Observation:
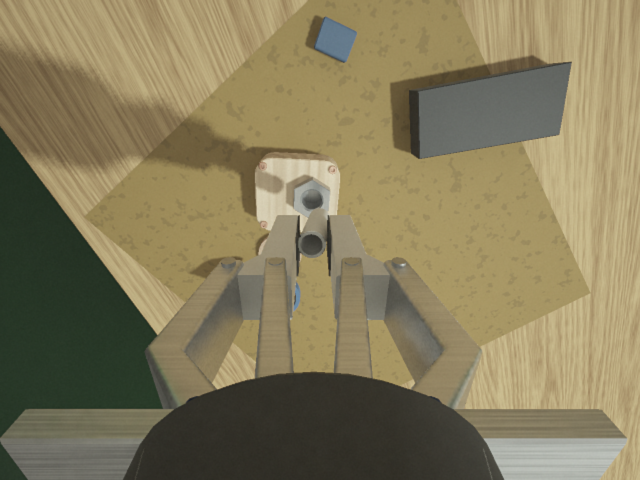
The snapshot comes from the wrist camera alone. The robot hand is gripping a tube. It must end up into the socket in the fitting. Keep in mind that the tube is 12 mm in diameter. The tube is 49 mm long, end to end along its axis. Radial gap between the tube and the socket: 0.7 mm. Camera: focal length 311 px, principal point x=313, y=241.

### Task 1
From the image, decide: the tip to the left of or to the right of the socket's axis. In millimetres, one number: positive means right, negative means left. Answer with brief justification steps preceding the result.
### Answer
Tip at x=319, y=218, socket at x=311, y=200
Gap along the axis ≈ 31.7 mm
Pushed straight in, it lands at x=318, y=200
Its miss has a component of 7.0 px right
Scale that way ≈ 1.52 px/mm
Offset = 7.0 / 1.52 = 4.6 mm
Answer: 4.6
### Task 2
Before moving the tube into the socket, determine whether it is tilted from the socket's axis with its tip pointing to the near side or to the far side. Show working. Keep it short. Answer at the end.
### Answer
Tip at x=319, y=218
30 mm back along its center line: x=315, y=232
If it were straight, that would be at x=320, y=242
The difference has a component of 9.4 px to the near side
At about 1.88 px/mm, that's 9.4 / 1.88 = 5.0 mm
Its rear end leans asin(5.0 / 30) = 10° that way, so its tip points to the far side
Answer: Far side
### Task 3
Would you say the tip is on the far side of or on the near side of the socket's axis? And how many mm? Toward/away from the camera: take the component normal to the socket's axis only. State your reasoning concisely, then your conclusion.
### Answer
Tip at x=319, y=218, socket at x=311, y=200
Gap along the axis ≈ 31.7 mm
Pushed straight in, it lands at x=318, y=200
Its miss has a component of 0.2 px to the near side
Scale that way ≈ 1.45 px/mm
Offset = 0.2 / 1.45 = 0.1 mm
Answer: Near side, 0.1 mm
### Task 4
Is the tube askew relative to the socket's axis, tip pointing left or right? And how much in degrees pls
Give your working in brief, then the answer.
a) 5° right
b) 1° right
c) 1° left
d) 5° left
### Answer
Tip at x=319, y=218
30 mm back along its center line: x=315, y=232
If it were straight, that would be at x=320, y=242
The difference has a component of 5.2 px left
At about 2.09 px/mm, that's 5.2 / 2.09 = 2.5 mm
Its rear end leans asin(2.5 / 30) = 5° that way, so its tip points right
Answer: a
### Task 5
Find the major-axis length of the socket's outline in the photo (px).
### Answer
20 px
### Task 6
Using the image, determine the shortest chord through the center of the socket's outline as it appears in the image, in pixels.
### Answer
19 px
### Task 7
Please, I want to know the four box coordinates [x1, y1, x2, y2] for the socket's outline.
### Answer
[301, 190, 321, 210]
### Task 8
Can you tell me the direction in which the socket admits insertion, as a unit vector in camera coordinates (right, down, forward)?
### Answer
[0.00, -0.45, 0.89]
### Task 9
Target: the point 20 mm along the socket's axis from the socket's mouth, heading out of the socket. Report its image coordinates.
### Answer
x=311, y=211
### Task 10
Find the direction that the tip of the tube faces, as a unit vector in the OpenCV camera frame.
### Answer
[0.09, -0.29, 0.95]
